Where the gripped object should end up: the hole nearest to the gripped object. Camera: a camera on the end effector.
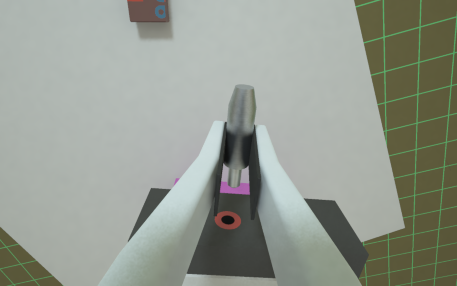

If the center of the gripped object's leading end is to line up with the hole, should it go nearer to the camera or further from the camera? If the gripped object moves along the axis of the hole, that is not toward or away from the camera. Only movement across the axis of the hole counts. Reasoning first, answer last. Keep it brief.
Leading end at [233, 185], hole at [227, 219]
Gap along the axis ≈ 17.4 mm
Pushed straight in, it lands at [229, 217]
Its miss has a component of 2.2 px further from the camera
Scale that way ≈ 1.52 px/mm
Offset = 2.2 / 1.52 = 1.4 mm
=> nearer
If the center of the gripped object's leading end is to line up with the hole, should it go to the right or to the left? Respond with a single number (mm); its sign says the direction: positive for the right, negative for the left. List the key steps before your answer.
Leading end at [233, 185], hole at [227, 219]
Gap along the axis ≈ 17.4 mm
Pushed straight in, it lands at [229, 217]
Its miss has a component of 1.3 px to the right
Scale that way ≈ 2.25 px/mm
Offset = 1.3 / 2.25 = 0.6 mm
=> -0.6
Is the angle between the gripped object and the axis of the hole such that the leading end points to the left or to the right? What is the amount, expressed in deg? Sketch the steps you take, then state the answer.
Leading end at [233, 185]
30 mm back along its center line: [241, 118]
If it were straight, that would be at [241, 117]
The difference has a component of 0.7 px to the left
At about 2.7 px/mm, that's 0.7 / 2.7 = 0.3 mm
Its back end leans asin(0.3 / 30) = 1° that way, so its leading end points to the right
=> 1° right
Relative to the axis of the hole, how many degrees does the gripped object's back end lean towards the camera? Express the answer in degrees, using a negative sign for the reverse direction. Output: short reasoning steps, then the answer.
If it were straight, the gripped object would be seen about 57° from end-on
It's seen about 54° from end-on
Its back end leans 57 - 54 = 3° nearer to the camera, so its leading end points further from the camera
=> 3
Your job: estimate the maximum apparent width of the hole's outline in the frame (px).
14
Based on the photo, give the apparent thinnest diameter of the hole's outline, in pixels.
9
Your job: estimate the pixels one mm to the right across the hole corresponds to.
2.3
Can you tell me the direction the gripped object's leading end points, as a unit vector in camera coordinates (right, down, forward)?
[-0.08, 0.89, 0.45]
